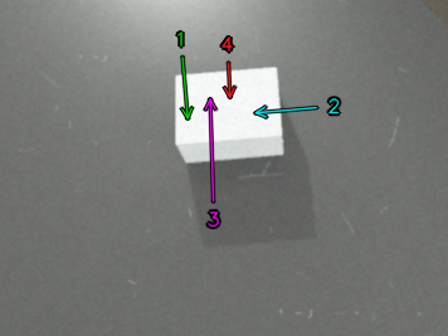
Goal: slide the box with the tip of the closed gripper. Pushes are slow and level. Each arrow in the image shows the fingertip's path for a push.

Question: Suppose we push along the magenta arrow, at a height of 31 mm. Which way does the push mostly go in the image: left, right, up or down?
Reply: up

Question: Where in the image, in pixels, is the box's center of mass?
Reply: (230, 115)

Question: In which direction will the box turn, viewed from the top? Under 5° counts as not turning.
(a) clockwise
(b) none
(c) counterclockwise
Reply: a
